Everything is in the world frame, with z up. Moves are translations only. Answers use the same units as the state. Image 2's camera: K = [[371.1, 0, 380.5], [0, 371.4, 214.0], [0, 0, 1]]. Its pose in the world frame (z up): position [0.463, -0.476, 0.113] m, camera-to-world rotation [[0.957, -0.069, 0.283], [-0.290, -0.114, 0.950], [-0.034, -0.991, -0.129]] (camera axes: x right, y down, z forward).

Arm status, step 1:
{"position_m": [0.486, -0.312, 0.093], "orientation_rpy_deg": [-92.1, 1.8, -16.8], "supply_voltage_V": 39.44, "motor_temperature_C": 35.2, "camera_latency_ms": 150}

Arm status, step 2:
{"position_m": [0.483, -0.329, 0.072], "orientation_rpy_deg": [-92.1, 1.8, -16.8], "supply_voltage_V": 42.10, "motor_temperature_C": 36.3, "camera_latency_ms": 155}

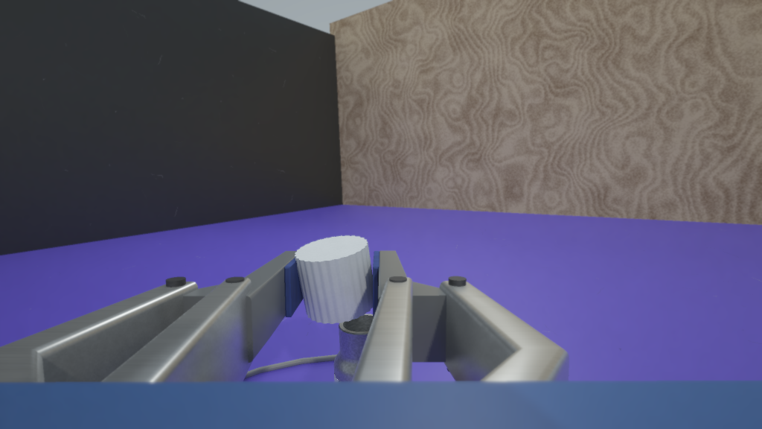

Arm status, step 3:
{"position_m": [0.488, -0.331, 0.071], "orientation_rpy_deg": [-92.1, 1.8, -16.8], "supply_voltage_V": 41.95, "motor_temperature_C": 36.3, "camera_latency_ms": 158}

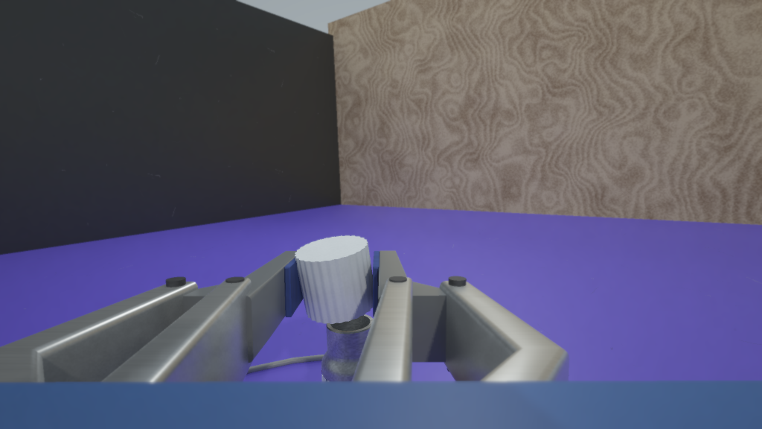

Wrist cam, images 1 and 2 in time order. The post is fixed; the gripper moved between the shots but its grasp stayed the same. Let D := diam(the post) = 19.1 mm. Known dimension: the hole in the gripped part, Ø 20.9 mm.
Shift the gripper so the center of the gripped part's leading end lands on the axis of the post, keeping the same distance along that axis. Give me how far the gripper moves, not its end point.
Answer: [0.004, 0.003, 0.000]

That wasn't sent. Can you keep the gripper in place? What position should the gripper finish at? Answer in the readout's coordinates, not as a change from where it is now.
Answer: [0.488, -0.331, 0.071]
